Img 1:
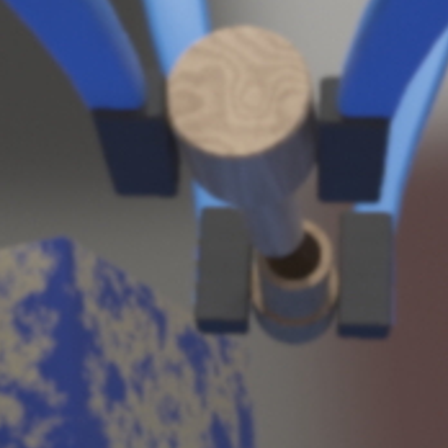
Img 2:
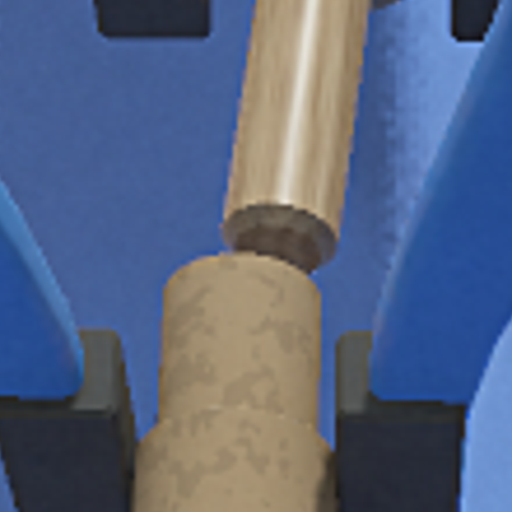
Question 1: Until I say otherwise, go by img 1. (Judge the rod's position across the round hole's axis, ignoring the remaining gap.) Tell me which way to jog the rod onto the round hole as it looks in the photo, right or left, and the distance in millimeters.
Right, 2.6 millimeters
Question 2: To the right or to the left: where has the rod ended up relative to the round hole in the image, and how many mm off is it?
To the left, 2.6 mm
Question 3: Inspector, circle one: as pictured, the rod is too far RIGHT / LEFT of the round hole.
Left
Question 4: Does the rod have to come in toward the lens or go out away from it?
in
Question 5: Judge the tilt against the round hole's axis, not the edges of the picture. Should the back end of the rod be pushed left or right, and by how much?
Right, 5.3°
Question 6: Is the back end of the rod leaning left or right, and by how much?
Left, 5.3°
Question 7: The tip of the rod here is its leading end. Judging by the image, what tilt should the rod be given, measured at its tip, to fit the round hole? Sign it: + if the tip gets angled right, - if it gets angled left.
-5.3°
